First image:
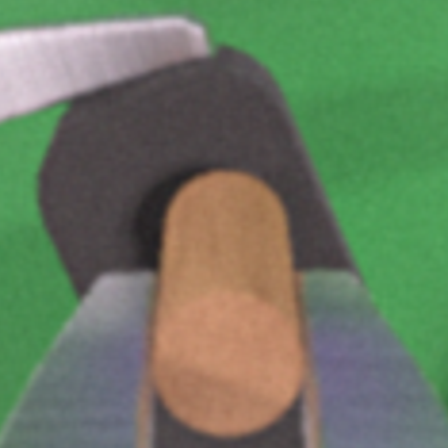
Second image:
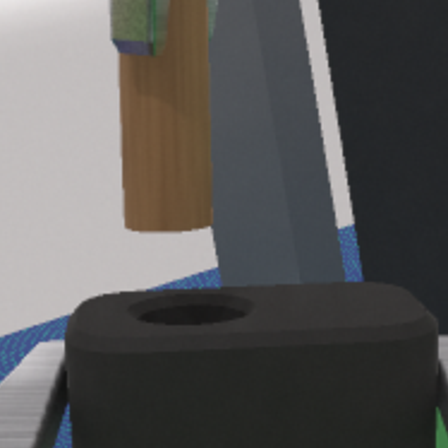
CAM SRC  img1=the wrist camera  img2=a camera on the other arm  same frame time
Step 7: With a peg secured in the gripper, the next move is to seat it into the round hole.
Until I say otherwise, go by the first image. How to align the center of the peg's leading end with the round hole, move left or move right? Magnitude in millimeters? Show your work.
Leading end at [226, 229], round hole at [199, 239]
Gap along the axis ≈ 9.0 mm
Pushed straight in, it lands at [226, 203]
Its miss has a component of 26.5 px right
Scale that way ≈ 11.17 px/mm
Offset = 26.5 / 11.17 = 2.4 mm
Answer: 2.4 mm left
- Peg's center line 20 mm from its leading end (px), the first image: [227, 300]
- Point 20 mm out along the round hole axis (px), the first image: [197, 306]
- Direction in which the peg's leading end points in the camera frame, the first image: [-0.03, -0.26, 0.96]
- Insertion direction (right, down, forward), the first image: [-0.03, -0.26, 0.96]
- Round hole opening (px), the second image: [191, 308]
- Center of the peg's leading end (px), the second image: [168, 224]
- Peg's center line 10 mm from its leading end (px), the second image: [165, 137]
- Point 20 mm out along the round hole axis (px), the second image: [185, 130]
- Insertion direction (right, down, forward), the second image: [0.02, 0.97, 0.24]
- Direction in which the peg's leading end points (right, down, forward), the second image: [0.02, 0.97, 0.24]
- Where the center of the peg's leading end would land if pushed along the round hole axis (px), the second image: [171, 302]
